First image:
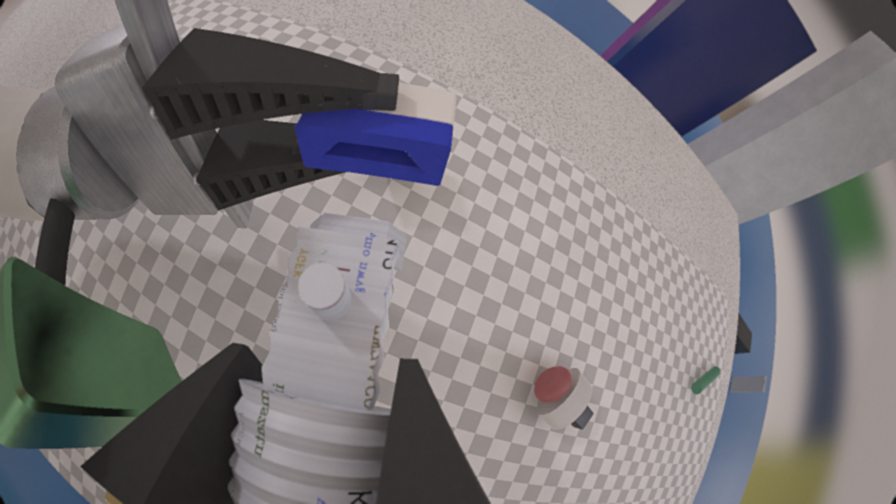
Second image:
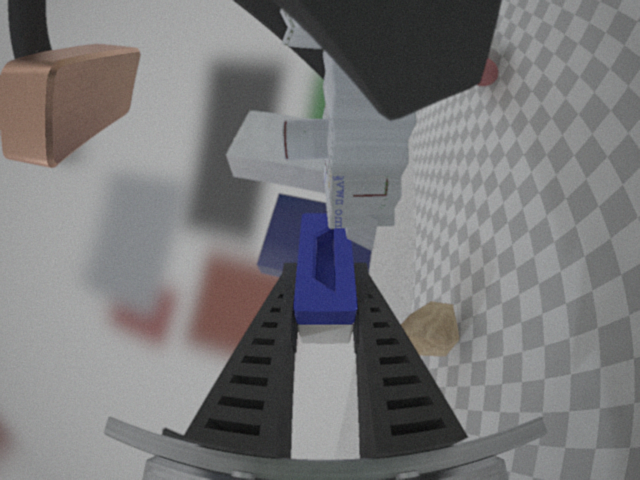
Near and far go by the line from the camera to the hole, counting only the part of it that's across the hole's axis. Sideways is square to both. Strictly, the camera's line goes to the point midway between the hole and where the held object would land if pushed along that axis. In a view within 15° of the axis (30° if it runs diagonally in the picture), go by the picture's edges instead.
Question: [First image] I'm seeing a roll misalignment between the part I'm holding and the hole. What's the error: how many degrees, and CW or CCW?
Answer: 3° CCW

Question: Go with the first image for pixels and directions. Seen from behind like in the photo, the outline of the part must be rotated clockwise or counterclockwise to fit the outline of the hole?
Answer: clockwise

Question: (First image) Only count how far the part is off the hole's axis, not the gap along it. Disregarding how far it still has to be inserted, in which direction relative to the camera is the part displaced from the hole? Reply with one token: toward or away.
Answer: away
